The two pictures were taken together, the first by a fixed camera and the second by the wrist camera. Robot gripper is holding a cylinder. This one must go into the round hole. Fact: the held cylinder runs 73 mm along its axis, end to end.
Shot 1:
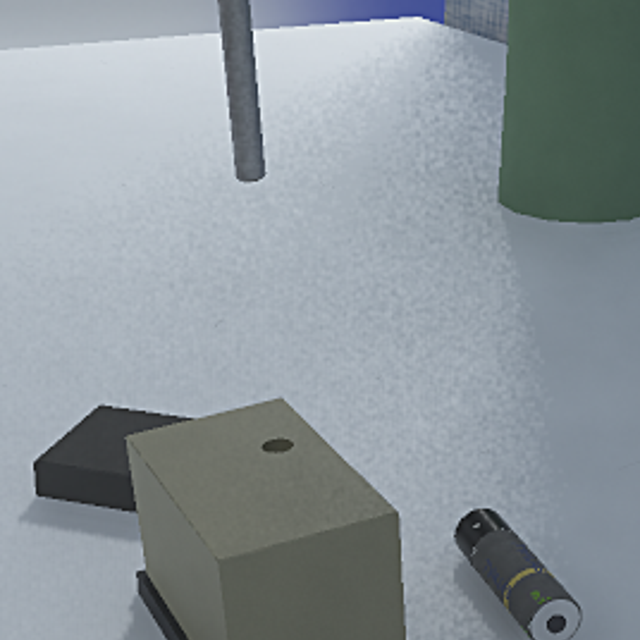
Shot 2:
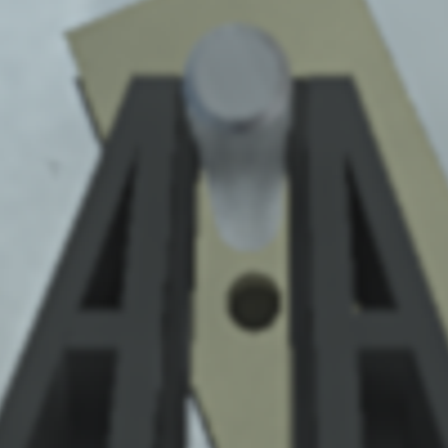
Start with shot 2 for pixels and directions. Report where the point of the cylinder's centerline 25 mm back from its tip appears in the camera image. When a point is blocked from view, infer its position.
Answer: [245, 183]
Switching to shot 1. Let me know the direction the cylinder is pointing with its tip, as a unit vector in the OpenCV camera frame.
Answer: [0.11, 0.86, 0.50]
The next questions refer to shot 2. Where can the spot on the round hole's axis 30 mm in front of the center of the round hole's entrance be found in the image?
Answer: [252, 284]
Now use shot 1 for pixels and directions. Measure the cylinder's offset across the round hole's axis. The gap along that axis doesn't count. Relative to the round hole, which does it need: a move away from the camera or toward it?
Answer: away
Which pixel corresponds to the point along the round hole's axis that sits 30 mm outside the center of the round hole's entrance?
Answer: [266, 328]
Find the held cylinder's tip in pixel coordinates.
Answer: [251, 178]
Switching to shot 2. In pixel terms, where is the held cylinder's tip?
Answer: [248, 217]
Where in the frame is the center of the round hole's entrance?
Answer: [254, 302]
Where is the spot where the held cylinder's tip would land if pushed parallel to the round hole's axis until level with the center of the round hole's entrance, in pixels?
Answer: [252, 273]
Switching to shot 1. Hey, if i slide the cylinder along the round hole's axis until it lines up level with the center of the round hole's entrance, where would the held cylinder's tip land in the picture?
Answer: [278, 452]
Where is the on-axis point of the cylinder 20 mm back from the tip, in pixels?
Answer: [241, 84]
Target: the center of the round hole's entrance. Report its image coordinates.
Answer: [277, 445]
